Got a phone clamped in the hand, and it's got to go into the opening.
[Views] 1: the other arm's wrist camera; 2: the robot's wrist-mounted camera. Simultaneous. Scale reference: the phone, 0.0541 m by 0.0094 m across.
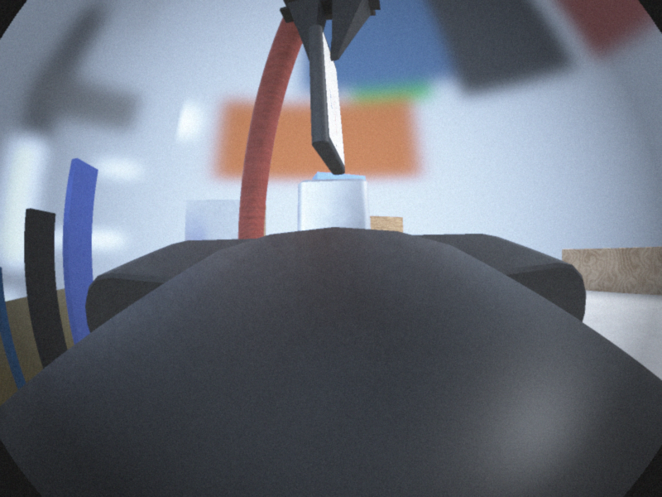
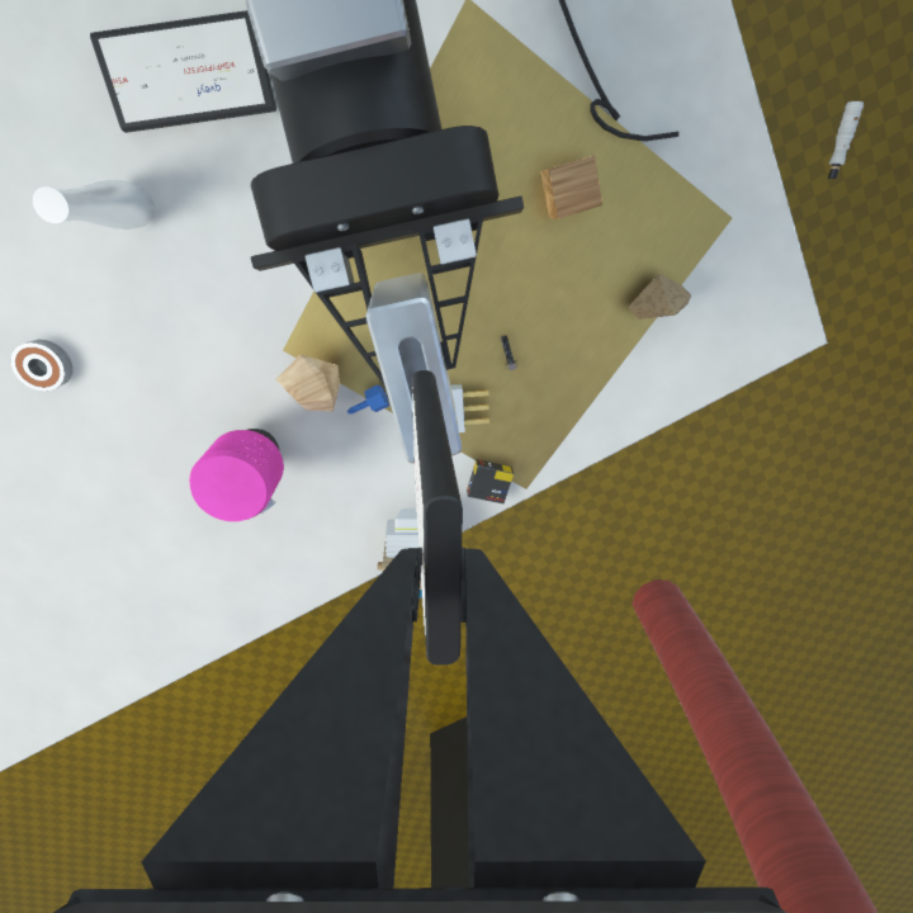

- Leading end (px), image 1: (331, 161)
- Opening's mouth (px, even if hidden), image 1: (331, 205)
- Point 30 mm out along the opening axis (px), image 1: (330, 155)
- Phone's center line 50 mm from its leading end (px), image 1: (326, 96)
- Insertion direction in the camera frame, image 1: [0.02, 0.99, -0.10]
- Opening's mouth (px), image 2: (422, 396)
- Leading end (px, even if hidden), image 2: (424, 432)
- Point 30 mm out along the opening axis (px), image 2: (423, 424)
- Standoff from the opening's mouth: 28 mm
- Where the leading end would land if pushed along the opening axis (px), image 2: (423, 406)
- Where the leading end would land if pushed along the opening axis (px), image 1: (332, 207)

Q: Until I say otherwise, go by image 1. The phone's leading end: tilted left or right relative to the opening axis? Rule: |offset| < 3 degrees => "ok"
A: ok

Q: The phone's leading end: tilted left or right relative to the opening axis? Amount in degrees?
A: Right, 2 degrees

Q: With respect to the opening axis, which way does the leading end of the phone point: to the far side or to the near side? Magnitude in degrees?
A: Far side, 2 degrees

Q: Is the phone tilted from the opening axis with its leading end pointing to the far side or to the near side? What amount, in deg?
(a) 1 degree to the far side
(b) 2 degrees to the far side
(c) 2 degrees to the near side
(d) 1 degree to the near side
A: b

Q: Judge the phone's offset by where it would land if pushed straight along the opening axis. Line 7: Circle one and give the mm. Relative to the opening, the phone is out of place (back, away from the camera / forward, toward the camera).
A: Back, away from the camera, 5 mm

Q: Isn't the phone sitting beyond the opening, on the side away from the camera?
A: Yes

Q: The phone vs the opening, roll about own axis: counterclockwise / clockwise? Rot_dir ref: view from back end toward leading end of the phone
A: Clockwise

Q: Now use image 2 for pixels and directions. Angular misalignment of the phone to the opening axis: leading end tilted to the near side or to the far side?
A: Far side
